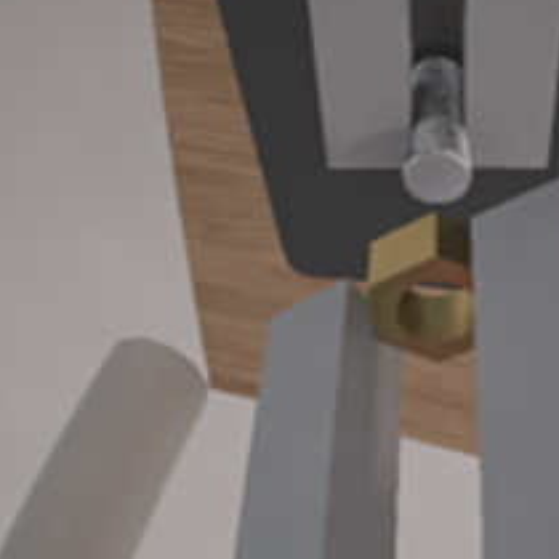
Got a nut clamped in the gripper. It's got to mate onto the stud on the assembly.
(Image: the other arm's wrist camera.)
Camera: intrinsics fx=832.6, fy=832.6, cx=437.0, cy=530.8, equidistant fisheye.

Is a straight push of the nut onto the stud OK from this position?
Yes. It's lined up and straight, so push it straight on.
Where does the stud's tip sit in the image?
[437, 178]
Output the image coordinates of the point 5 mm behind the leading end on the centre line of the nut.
[437, 293]
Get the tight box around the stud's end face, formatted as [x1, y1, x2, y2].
[404, 151, 470, 203]
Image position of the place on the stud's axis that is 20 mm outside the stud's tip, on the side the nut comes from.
[437, 268]
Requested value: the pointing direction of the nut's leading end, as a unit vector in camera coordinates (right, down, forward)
[0.00, -0.86, 0.50]
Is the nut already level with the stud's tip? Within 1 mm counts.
No
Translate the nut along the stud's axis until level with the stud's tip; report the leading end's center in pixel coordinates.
[437, 178]
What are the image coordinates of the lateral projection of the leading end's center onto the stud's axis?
[437, 267]
